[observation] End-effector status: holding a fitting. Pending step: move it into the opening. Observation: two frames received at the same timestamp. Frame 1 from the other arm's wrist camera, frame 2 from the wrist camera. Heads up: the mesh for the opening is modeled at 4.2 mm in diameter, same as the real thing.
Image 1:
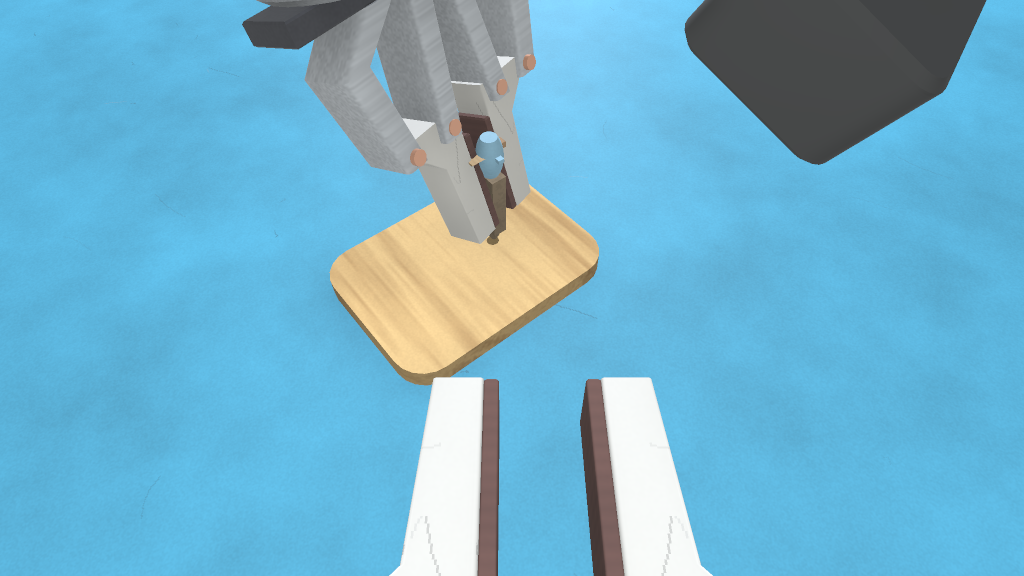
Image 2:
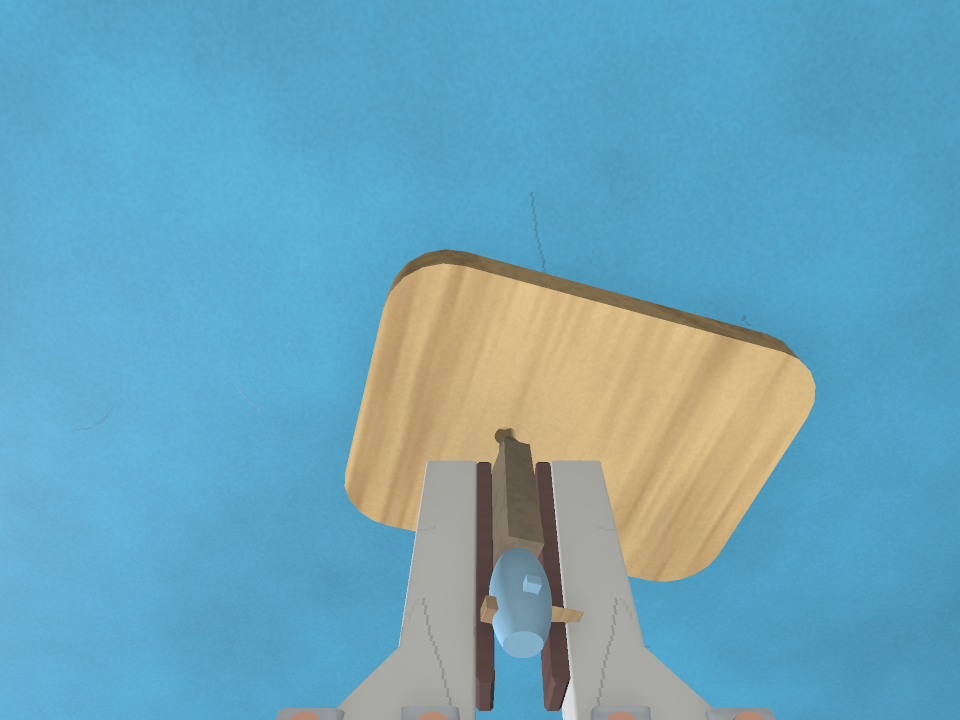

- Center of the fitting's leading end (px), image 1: (493, 237)
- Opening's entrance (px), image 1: (492, 240)
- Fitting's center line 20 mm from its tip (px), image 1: (491, 194)
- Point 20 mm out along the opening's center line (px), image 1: (490, 199)
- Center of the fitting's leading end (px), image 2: (509, 440)
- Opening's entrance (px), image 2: (505, 436)
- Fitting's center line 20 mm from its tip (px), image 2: (514, 516)
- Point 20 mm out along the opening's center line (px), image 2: (510, 508)
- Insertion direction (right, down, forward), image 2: [0.00, -0.49, 0.87]
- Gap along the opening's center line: 3 mm
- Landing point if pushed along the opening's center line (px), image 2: (508, 431)
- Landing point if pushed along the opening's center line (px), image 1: (494, 242)

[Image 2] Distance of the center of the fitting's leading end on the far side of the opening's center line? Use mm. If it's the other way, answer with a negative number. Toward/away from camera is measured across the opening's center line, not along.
-1

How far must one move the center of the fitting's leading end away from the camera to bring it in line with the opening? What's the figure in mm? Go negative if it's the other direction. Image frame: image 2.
1

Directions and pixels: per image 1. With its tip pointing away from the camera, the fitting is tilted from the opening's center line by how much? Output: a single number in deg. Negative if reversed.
0.0
